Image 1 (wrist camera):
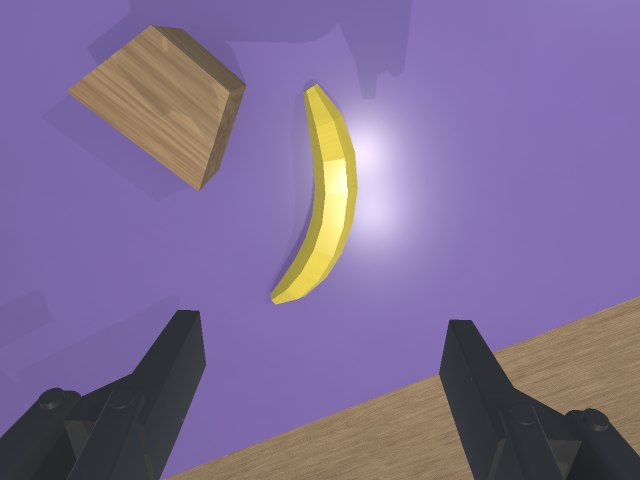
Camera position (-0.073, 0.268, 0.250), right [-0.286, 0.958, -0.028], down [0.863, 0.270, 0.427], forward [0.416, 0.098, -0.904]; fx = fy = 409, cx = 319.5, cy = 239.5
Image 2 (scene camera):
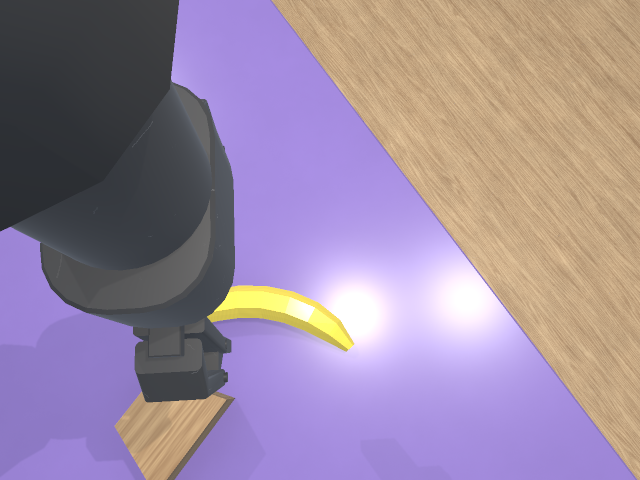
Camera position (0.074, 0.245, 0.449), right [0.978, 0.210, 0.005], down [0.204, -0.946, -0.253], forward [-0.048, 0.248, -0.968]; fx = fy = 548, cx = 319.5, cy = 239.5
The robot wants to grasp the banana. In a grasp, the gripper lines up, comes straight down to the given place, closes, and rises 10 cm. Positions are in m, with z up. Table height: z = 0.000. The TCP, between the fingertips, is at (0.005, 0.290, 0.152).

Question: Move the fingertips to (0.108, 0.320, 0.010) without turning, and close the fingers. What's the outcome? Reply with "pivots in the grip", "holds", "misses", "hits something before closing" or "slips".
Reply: misses

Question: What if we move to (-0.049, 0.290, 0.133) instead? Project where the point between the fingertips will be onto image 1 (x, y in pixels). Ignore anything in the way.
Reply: (378, 159)

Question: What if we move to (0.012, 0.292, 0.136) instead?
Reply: (325, 330)

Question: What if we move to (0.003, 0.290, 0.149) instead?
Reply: (324, 334)

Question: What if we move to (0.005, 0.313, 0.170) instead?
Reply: (404, 410)
